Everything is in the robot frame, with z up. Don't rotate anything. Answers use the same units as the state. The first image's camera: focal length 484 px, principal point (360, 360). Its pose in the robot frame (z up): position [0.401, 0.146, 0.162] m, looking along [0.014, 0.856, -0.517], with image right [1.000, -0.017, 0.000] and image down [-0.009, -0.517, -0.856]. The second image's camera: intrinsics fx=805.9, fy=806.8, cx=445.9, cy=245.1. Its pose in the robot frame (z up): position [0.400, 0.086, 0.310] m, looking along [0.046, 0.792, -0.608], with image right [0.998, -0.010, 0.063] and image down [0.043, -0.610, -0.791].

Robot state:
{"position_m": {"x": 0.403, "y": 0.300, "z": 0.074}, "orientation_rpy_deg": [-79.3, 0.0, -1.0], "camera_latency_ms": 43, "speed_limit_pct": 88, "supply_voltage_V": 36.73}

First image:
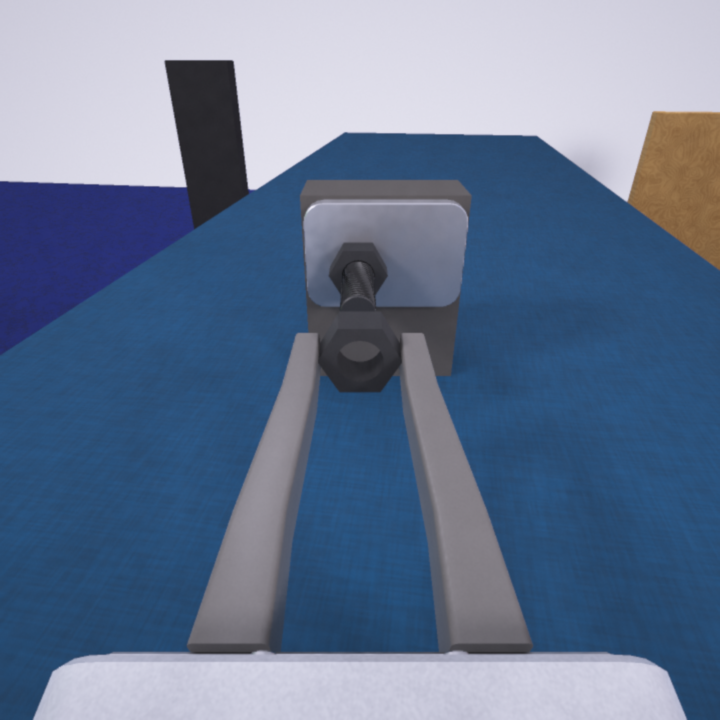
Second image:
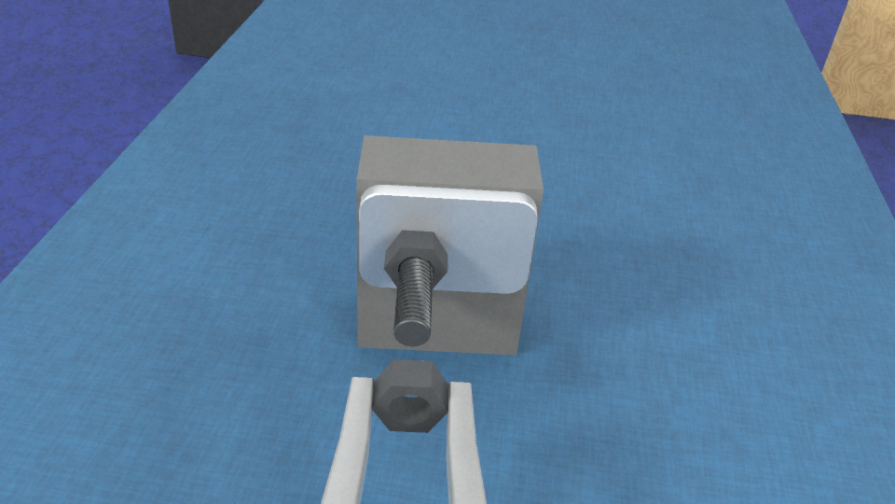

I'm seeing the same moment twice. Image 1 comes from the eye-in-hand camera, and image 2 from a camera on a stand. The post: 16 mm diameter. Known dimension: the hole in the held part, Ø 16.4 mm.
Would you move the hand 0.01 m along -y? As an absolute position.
{"x": 0.403, "y": 0.290, "z": 0.074}
